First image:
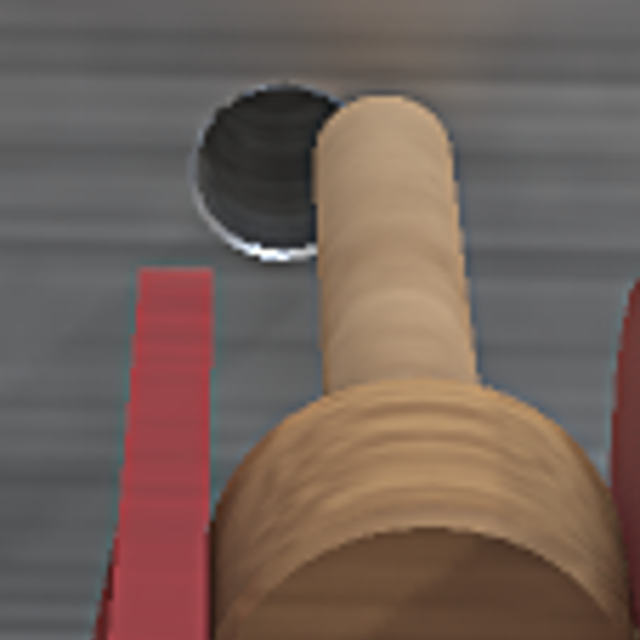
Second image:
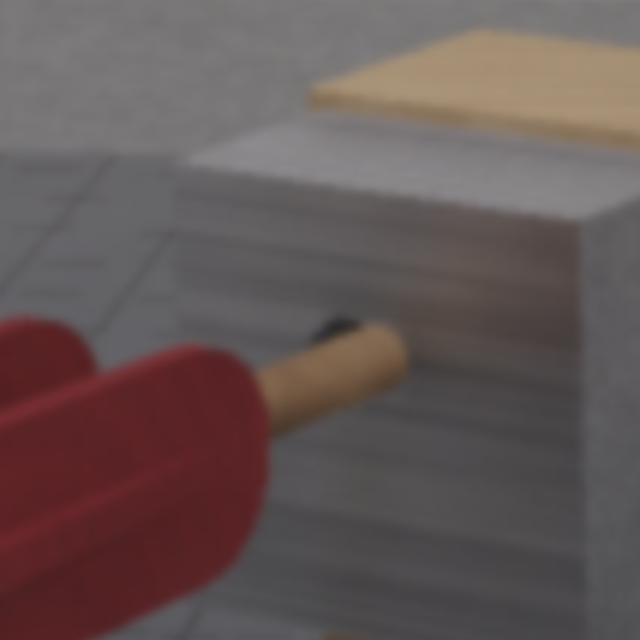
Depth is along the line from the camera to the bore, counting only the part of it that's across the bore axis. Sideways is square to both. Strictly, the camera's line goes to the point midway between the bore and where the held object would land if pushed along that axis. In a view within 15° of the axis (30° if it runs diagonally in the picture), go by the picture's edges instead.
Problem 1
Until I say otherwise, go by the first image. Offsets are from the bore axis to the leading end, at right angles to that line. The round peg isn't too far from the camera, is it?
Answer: No, it isn't.

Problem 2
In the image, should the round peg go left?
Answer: Yes

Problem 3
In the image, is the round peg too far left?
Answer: No

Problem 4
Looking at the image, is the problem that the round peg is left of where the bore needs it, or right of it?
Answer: It's right of it.
